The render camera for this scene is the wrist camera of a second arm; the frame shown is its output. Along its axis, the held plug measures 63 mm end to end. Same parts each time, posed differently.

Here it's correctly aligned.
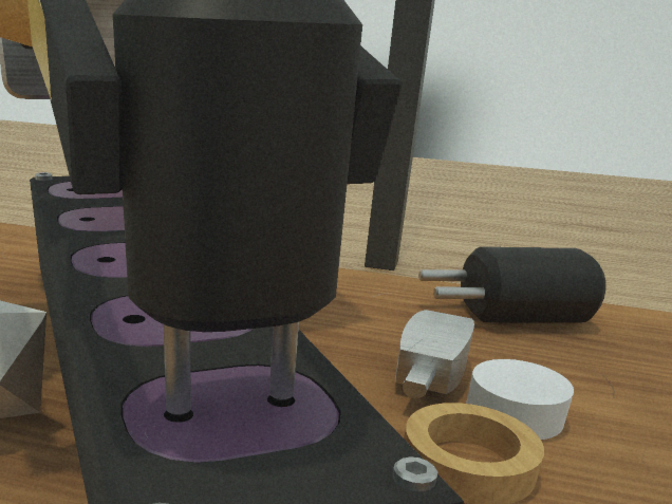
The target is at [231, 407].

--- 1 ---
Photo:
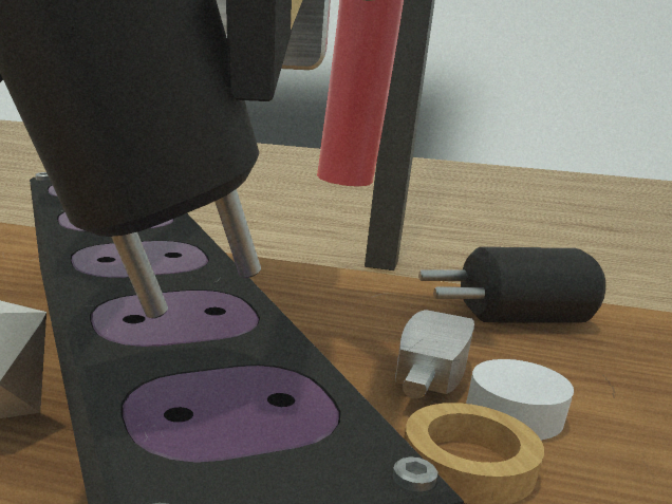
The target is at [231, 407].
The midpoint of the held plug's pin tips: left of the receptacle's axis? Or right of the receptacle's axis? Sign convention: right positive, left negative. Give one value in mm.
-5.0
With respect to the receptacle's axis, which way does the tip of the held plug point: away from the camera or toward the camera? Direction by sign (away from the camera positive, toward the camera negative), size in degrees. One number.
5
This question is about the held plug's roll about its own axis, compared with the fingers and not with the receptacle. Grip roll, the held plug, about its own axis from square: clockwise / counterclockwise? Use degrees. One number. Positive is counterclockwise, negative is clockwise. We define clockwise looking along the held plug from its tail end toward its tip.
28
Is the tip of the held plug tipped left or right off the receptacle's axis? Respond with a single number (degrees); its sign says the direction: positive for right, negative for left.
19

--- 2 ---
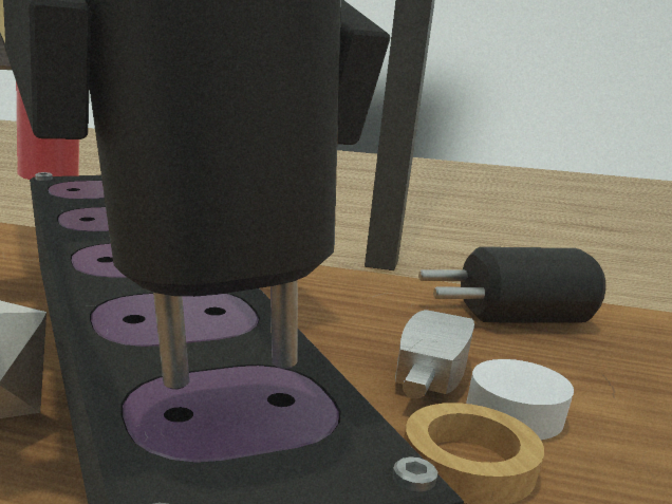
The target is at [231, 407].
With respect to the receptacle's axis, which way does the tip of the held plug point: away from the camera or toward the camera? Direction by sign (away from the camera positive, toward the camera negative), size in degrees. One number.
1
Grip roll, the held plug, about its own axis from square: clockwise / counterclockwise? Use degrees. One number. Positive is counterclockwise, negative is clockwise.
-5
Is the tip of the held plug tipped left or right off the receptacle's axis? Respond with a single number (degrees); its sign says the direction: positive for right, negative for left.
4

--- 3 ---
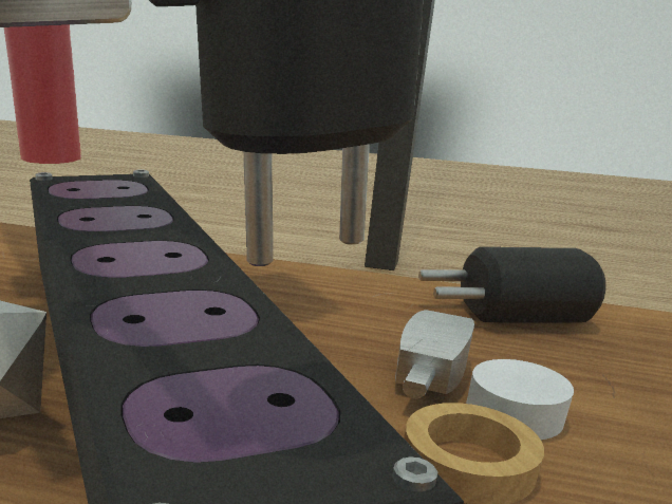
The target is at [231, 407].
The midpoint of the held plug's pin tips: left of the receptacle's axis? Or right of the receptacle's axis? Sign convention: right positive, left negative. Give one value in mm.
11.9
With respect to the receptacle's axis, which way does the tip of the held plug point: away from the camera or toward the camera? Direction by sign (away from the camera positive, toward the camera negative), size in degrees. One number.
1
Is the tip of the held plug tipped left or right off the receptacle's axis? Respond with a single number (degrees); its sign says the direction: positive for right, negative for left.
4

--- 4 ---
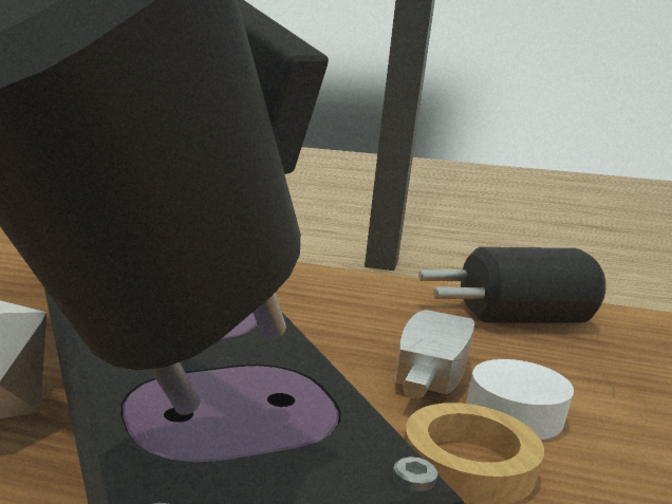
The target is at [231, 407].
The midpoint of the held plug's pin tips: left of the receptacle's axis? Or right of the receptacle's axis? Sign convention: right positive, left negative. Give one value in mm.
0.0
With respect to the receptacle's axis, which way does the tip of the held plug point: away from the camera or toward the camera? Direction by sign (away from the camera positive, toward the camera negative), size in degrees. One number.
25
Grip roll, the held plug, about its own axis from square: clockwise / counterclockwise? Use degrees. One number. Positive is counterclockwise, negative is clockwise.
0
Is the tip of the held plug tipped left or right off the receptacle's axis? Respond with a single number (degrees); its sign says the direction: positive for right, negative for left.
17

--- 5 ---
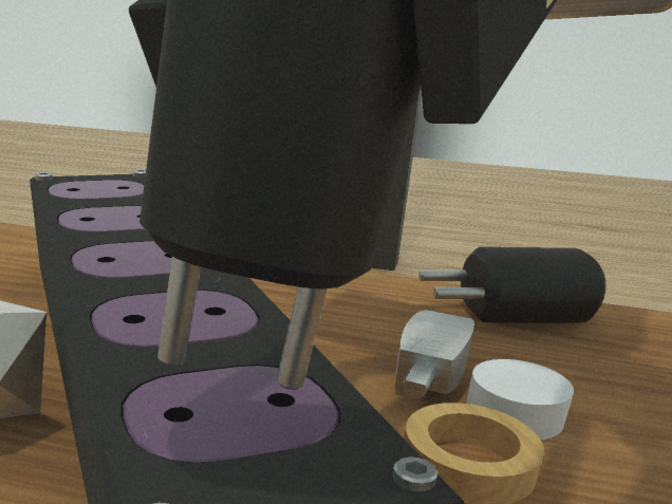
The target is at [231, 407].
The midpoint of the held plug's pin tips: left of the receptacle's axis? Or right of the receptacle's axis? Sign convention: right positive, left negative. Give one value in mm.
-0.2
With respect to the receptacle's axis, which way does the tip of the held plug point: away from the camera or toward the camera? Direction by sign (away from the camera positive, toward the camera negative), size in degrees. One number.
-3
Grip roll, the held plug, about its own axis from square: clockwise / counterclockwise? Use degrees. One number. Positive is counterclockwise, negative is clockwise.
32
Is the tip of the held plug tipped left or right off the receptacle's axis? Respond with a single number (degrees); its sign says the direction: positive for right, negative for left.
-9

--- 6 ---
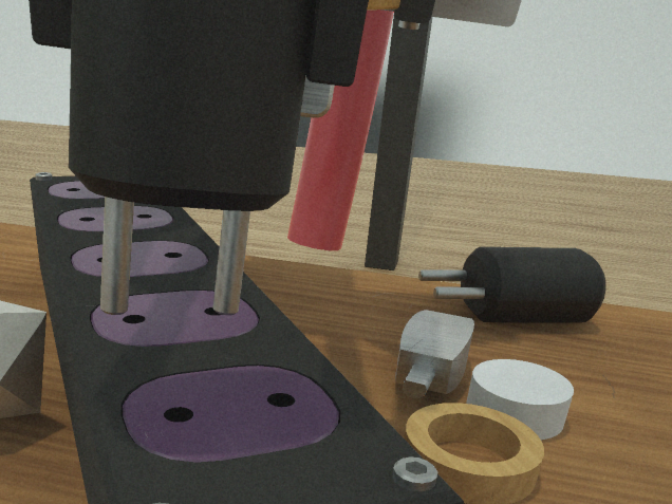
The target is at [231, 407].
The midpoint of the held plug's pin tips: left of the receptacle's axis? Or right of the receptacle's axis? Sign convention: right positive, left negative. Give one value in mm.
-10.2
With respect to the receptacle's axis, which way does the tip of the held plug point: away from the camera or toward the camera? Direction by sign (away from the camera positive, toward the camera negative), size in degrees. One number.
-6
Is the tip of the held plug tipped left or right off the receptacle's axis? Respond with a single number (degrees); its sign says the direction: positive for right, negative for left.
-6

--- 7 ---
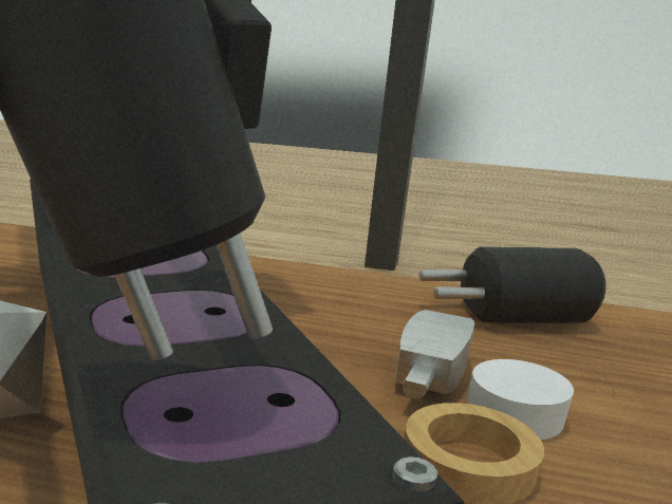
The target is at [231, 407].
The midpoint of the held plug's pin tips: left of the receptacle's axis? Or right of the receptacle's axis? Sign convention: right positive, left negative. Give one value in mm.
-3.7
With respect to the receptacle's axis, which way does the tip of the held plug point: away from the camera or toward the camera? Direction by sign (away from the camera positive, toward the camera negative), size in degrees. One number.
-5
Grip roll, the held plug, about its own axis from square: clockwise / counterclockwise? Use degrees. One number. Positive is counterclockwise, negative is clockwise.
-33
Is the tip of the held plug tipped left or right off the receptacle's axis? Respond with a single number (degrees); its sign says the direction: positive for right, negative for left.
20
